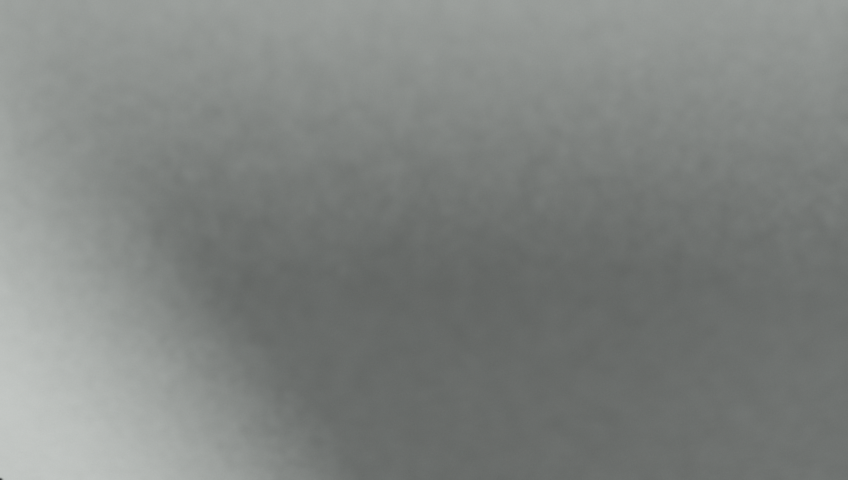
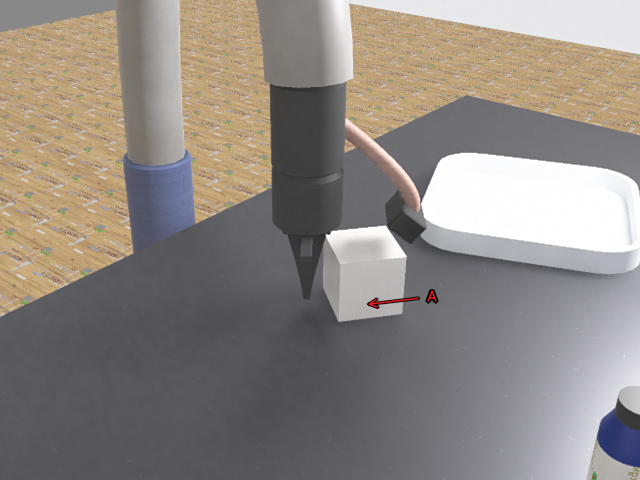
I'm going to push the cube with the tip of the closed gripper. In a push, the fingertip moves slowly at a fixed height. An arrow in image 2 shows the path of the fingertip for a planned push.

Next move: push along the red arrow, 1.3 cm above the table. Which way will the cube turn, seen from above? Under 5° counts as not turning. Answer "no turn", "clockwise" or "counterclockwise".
clockwise

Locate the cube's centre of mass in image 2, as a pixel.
(362, 272)
